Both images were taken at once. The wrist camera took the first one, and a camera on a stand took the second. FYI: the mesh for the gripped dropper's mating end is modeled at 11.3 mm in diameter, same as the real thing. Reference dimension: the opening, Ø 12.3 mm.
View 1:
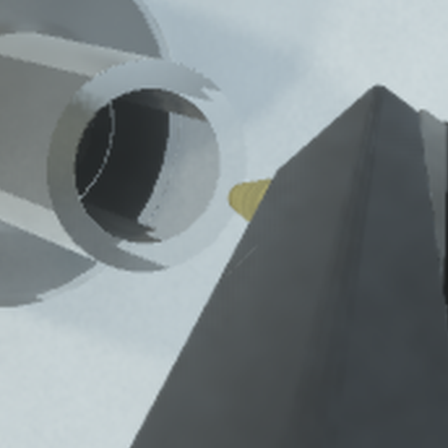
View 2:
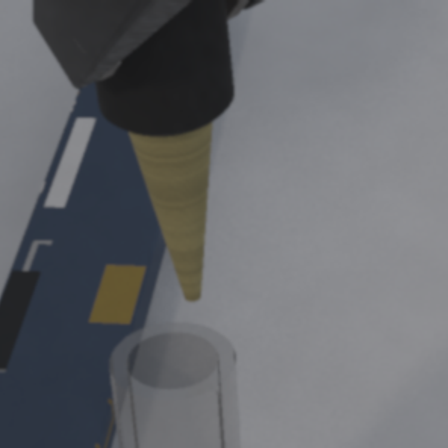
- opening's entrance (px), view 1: (148, 166)
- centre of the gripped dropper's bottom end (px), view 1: (241, 197)
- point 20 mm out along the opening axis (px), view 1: (251, 198)
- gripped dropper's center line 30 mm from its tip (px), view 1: (406, 241)
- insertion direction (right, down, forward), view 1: [-0.44, -0.15, 0.89]
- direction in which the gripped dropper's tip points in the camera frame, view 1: [-0.40, -0.12, 0.91]
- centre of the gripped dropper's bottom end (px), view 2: (192, 296)
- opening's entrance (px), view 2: (172, 360)
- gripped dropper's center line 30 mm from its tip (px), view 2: (167, 100)
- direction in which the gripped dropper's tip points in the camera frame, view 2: [0.06, 0.73, 0.68]
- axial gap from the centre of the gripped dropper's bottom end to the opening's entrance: 7.3 mm
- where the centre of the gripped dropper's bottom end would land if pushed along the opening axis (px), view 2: (196, 340)
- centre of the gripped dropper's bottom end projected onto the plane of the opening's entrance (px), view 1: (205, 186)
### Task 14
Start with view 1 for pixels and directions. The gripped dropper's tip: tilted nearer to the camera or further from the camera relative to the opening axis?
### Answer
further
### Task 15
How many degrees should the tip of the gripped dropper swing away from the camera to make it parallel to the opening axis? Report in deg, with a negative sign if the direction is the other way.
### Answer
-2.7
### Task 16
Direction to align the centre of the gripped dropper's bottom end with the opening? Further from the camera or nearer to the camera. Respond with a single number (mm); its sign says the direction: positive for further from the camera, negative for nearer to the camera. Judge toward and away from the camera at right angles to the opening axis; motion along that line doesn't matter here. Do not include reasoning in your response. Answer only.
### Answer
-5.2
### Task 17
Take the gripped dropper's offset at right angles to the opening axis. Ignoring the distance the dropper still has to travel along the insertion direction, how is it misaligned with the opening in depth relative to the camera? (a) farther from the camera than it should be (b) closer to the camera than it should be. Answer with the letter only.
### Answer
a
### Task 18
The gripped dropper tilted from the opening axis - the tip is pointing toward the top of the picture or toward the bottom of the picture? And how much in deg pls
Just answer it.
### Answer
down, 1.0°
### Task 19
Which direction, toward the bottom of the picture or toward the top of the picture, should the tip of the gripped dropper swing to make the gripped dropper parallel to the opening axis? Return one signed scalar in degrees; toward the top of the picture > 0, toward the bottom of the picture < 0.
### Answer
1.0
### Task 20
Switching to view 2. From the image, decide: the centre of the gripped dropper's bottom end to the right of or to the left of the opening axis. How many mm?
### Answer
right, 3.3 mm
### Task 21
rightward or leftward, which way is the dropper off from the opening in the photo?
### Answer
rightward
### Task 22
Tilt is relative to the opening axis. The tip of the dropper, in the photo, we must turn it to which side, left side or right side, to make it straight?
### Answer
left
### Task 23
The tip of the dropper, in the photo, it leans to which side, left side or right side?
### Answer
right
